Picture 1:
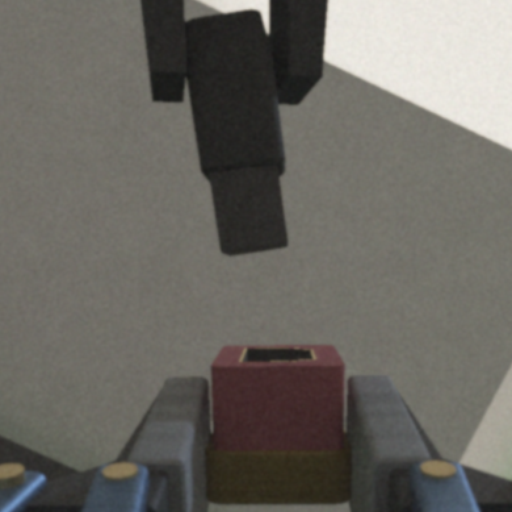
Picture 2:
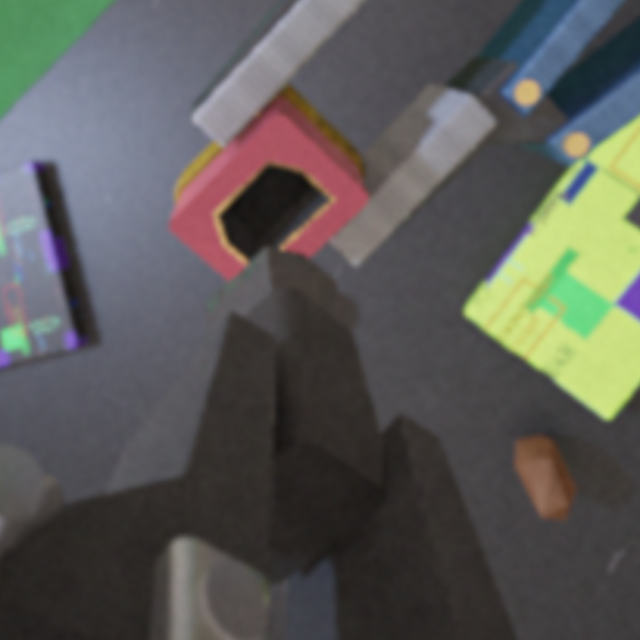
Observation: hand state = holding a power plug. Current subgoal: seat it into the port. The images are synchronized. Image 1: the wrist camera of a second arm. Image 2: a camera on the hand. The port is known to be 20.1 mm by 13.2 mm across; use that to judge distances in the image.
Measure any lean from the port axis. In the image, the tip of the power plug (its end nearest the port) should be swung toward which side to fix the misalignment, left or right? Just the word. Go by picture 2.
right

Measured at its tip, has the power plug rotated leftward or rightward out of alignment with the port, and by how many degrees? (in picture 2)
Leftward, 5°

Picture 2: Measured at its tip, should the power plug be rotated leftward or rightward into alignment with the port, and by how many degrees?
Rightward, 5°

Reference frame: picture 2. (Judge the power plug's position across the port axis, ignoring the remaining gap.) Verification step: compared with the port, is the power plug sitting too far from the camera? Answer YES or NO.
YES

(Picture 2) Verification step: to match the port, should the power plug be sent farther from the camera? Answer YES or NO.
NO

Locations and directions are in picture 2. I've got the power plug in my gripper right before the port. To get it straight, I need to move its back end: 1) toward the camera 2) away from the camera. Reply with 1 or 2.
1

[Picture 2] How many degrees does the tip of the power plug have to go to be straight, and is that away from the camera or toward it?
6°, away from the camera
